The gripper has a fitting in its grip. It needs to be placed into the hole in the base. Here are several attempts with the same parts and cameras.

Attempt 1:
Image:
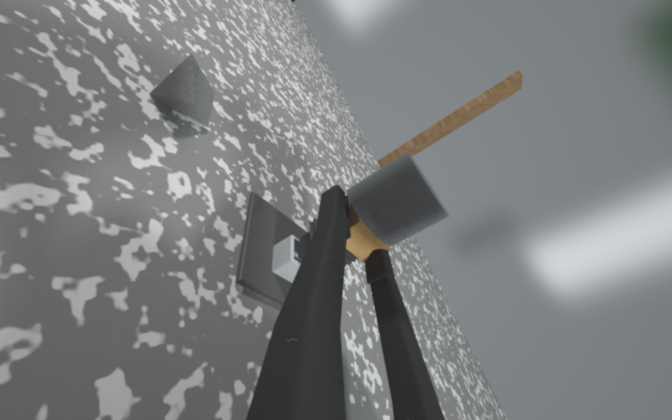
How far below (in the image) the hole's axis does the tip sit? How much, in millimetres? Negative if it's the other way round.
0.2

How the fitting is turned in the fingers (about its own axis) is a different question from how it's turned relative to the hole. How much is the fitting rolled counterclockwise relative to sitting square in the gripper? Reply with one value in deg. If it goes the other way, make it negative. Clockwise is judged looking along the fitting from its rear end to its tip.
9

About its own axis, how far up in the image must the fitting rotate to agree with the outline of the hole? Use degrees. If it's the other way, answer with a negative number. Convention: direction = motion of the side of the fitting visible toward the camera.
0

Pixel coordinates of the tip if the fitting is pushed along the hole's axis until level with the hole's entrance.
[305, 256]

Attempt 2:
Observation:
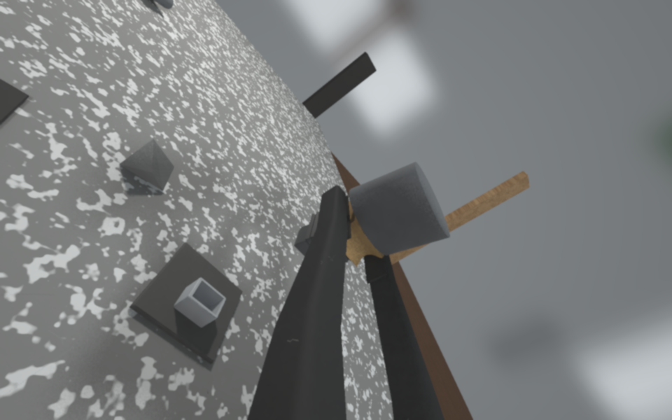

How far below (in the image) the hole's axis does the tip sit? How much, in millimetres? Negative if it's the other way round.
4.7

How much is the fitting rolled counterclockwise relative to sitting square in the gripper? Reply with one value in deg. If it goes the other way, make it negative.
-1

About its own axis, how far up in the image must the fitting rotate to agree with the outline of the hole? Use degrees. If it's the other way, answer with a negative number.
8

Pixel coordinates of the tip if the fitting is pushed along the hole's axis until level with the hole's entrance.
[211, 305]

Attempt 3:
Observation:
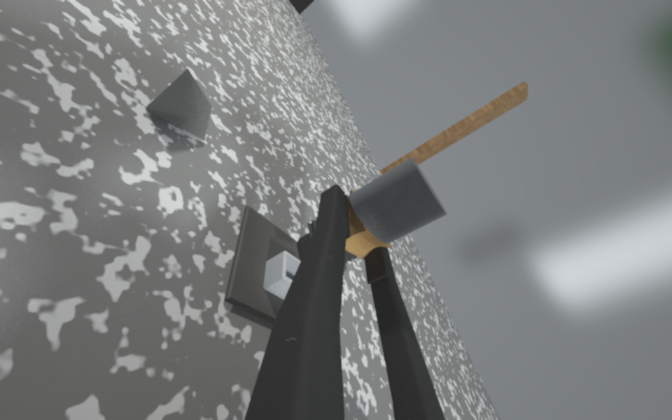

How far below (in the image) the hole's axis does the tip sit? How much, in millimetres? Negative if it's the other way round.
-5.4

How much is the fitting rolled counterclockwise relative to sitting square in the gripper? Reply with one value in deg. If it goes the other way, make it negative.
23

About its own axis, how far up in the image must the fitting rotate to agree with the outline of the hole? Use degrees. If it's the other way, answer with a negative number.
15

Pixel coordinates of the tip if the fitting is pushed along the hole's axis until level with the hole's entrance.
[297, 260]

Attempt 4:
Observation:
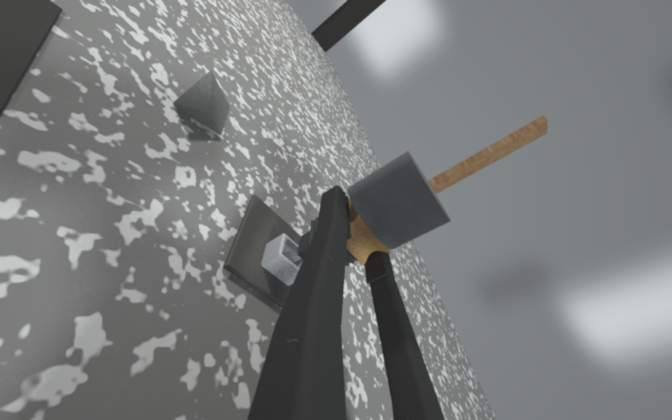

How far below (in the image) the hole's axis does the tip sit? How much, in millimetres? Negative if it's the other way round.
3.1

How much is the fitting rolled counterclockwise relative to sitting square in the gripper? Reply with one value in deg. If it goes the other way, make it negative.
1

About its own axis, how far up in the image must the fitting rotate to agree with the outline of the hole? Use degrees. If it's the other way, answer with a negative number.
1

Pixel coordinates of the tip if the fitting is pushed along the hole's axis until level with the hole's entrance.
[294, 262]

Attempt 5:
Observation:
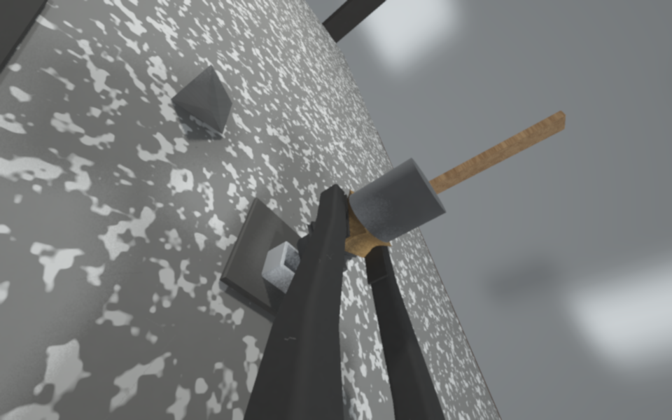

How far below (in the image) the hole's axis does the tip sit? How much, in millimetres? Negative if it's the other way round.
-1.9

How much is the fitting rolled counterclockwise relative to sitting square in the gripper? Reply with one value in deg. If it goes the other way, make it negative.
27

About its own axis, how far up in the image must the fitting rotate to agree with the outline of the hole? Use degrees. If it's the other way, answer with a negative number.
27

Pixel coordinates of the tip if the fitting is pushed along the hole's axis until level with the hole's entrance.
[300, 258]

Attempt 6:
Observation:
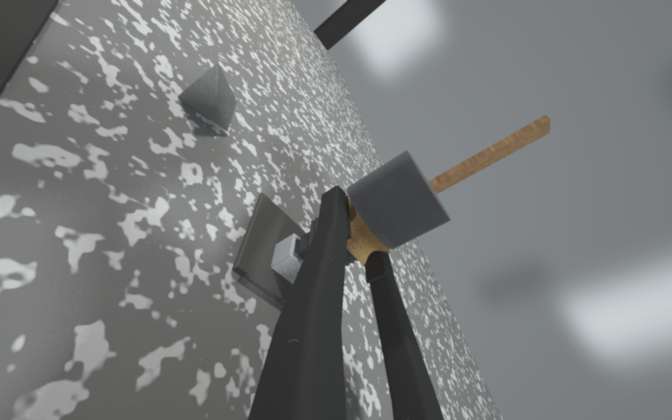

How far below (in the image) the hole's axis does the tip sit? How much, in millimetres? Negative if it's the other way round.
0.0

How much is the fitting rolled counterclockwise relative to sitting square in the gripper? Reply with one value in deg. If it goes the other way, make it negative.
0

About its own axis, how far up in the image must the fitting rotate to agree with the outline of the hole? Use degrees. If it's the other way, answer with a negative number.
0

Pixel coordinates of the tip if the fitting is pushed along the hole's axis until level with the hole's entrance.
[306, 255]

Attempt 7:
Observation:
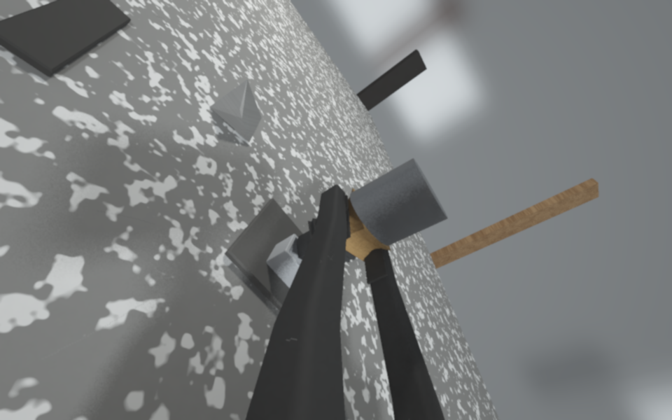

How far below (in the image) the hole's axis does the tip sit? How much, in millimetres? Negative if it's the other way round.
-0.9

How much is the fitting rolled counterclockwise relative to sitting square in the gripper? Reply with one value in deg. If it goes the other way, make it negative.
19

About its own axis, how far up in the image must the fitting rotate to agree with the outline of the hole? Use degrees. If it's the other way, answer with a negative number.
32

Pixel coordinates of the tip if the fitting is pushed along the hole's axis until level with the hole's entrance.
[304, 254]

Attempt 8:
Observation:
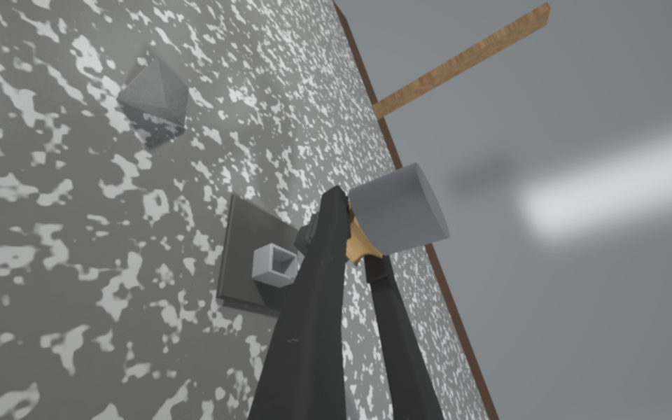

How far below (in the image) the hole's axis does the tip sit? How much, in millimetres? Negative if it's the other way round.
-4.4

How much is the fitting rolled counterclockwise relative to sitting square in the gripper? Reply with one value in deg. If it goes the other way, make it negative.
0

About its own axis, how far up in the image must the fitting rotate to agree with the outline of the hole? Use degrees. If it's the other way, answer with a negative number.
-19

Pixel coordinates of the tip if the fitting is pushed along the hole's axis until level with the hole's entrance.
[281, 254]
